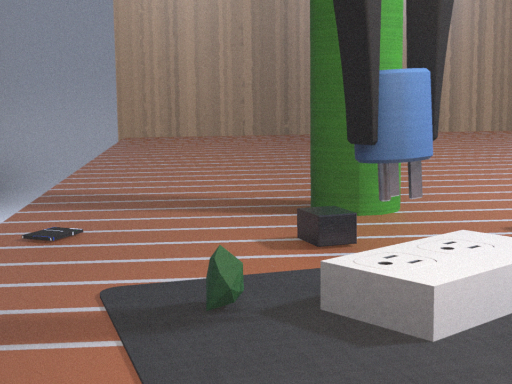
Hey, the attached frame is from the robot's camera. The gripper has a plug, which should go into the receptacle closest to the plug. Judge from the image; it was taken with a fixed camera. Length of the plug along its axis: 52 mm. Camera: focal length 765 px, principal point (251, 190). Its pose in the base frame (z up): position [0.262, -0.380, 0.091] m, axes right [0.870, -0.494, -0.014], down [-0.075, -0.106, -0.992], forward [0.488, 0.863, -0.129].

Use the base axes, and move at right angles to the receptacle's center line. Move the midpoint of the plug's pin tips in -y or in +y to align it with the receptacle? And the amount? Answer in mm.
+y, 0.1 mm

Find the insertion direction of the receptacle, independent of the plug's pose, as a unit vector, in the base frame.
[0.00, 0.00, -1.00]

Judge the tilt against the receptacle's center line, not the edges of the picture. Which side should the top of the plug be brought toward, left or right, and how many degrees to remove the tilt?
Right, 3°

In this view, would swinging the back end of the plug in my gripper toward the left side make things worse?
Yes

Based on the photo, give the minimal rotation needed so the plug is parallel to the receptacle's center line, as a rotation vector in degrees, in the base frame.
[2, 2, 0]

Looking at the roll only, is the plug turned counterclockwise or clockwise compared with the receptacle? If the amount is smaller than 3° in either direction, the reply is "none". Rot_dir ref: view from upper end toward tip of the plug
clockwise

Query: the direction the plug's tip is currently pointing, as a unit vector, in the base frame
[0.03, -0.04, -1.00]

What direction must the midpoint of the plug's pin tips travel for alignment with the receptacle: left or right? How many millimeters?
left, 0.1 mm

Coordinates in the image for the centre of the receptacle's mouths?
(394, 261)

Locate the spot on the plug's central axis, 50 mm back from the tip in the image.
(390, 74)

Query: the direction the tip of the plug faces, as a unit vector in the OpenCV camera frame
[0.06, 0.99, 0.11]

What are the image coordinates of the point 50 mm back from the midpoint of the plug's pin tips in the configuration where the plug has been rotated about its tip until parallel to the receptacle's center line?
(396, 74)

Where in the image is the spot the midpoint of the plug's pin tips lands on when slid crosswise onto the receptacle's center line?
(395, 198)

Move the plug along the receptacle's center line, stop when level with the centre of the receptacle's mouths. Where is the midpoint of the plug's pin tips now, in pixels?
(394, 261)

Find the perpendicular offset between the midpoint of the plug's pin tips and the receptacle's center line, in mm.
0.1 mm
